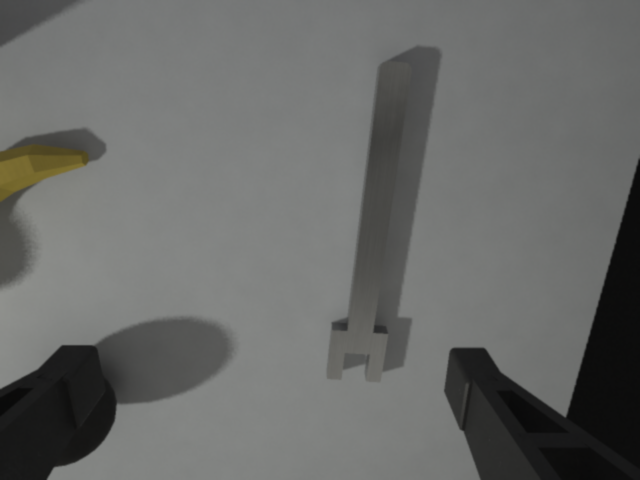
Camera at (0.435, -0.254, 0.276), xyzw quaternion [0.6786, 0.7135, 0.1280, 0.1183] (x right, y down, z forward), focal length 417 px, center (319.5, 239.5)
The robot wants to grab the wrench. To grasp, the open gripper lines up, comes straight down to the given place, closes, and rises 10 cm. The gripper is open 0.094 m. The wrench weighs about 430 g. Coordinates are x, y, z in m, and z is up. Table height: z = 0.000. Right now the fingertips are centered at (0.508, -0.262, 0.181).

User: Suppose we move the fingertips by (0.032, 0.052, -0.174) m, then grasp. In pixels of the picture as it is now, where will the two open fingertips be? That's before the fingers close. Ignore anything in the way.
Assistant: (305, 250) and (440, 252)

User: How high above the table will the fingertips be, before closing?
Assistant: 0.007 m

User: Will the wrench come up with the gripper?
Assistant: Yes.

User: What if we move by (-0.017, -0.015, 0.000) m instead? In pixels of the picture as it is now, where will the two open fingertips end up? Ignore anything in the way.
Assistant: (34, 311) and (397, 313)
